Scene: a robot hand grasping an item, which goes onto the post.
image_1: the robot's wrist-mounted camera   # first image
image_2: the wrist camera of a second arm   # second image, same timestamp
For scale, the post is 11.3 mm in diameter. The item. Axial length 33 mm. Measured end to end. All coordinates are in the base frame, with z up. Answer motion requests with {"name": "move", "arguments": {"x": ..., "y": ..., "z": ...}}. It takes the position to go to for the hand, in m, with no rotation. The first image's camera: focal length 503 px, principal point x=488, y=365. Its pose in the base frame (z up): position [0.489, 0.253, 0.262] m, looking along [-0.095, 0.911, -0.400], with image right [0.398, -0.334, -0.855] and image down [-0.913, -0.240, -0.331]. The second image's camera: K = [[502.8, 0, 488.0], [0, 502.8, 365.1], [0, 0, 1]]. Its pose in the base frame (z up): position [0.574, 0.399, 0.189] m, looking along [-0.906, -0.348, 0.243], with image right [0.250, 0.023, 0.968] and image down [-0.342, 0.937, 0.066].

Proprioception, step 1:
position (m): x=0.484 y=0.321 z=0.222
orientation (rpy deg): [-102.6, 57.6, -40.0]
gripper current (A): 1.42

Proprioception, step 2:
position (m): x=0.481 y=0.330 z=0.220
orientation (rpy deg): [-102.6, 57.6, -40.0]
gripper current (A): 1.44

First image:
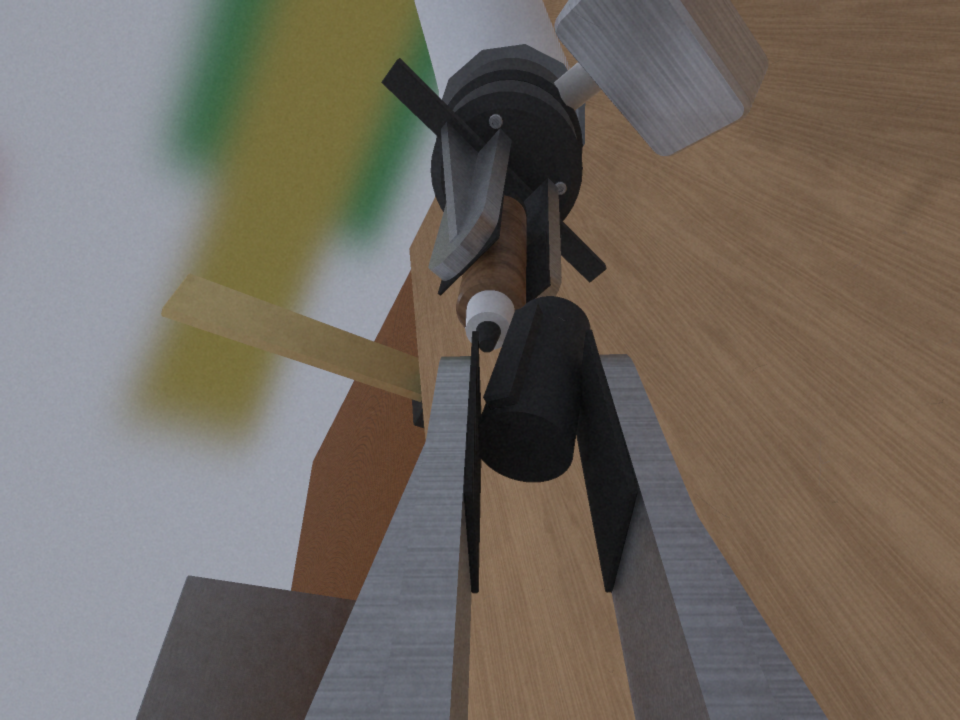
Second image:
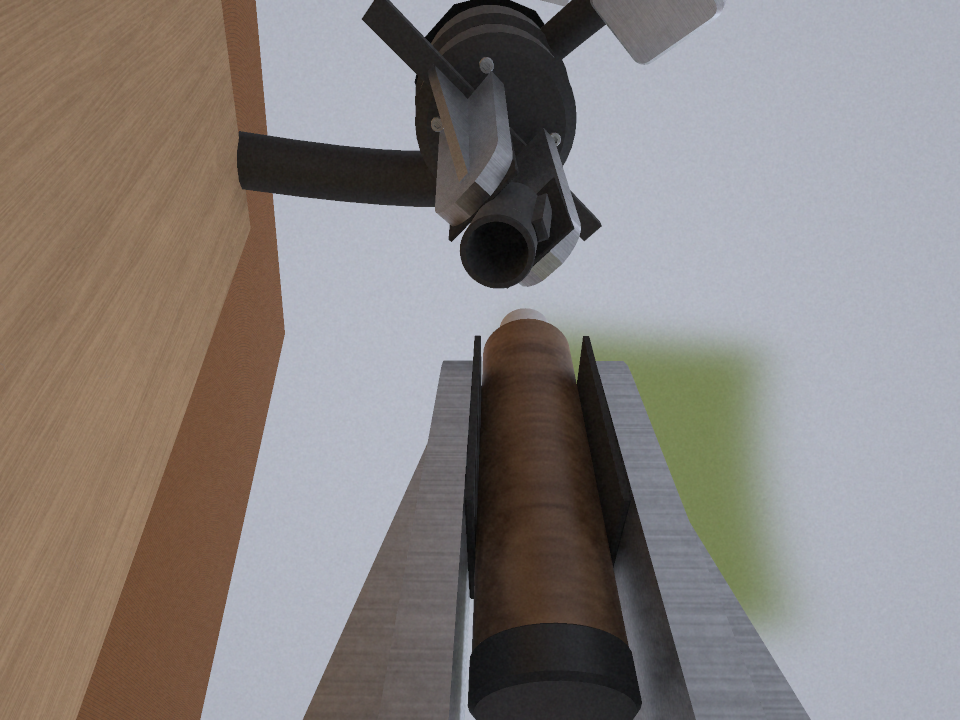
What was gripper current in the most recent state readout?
1.44 A
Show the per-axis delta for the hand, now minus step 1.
x=-0.003 y=0.009 z=-0.002
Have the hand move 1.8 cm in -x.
{"name": "move", "arguments": {"x": 0.463, "y": 0.330, "z": 0.220}}
